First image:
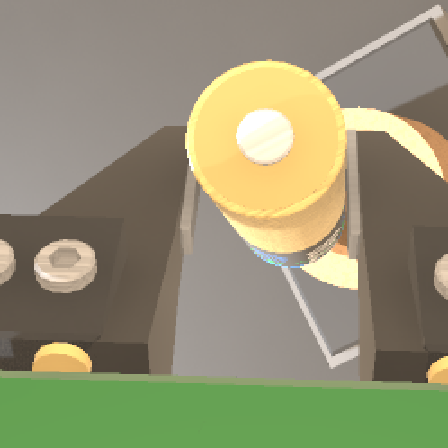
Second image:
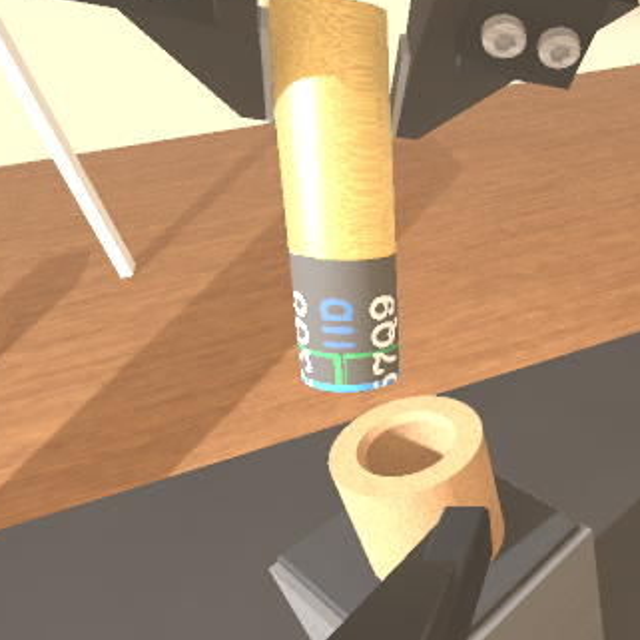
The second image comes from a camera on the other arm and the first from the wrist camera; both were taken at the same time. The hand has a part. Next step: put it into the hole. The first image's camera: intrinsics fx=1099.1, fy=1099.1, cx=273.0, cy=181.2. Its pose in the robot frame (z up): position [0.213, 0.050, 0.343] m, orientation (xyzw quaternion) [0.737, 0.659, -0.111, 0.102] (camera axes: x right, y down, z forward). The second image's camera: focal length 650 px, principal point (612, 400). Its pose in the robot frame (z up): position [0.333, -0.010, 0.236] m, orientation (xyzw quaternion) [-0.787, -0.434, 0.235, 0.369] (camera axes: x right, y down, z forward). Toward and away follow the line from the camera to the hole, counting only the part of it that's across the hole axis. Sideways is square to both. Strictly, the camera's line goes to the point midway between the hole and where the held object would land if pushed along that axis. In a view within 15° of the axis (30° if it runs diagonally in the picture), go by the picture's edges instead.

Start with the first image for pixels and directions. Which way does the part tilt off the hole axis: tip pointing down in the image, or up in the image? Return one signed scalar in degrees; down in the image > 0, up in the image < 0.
10

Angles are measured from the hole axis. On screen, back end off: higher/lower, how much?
Higher, 10°

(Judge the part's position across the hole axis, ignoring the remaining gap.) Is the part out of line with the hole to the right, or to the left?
left

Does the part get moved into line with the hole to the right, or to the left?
right

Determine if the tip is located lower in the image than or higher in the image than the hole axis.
lower

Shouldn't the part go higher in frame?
Yes

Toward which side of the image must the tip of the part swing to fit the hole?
Right
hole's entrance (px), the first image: (355, 198)
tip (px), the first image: (291, 214)
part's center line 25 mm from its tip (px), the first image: (284, 192)
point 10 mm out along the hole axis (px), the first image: (342, 199)
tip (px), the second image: (352, 375)
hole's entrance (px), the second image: (406, 441)
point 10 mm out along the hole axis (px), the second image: (395, 407)
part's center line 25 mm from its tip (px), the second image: (343, 250)
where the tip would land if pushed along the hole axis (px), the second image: (381, 456)
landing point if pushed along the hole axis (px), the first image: (324, 210)

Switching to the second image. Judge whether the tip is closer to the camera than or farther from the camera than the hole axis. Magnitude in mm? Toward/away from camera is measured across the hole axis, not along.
2.2 mm closer

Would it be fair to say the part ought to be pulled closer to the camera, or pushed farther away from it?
pushed
